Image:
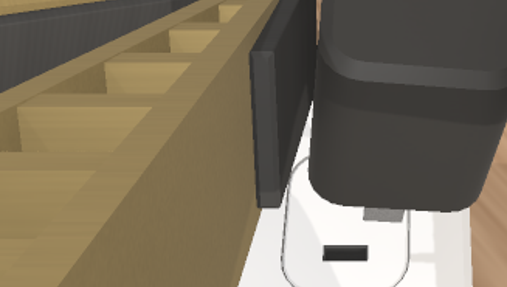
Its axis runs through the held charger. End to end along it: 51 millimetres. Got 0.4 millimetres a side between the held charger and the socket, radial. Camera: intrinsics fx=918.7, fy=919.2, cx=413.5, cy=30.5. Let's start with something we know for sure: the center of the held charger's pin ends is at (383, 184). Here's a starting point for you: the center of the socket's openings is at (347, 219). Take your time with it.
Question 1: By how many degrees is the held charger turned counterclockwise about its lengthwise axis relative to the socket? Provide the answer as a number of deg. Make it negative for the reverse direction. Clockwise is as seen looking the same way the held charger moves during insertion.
0
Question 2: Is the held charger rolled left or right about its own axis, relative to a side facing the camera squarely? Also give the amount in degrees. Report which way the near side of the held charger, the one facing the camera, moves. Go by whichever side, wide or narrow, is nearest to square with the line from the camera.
Right, 9°
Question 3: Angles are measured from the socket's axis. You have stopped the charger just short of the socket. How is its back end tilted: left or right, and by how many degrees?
Right, 8°
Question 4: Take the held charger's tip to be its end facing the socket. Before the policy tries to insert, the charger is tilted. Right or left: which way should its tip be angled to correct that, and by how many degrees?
Right, 8 degrees
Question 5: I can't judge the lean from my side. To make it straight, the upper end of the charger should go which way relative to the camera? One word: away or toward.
toward
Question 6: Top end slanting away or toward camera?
away
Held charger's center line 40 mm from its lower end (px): (413, 31)
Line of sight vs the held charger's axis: 31°
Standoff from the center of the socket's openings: 12 mm
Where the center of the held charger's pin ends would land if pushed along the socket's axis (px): (384, 217)
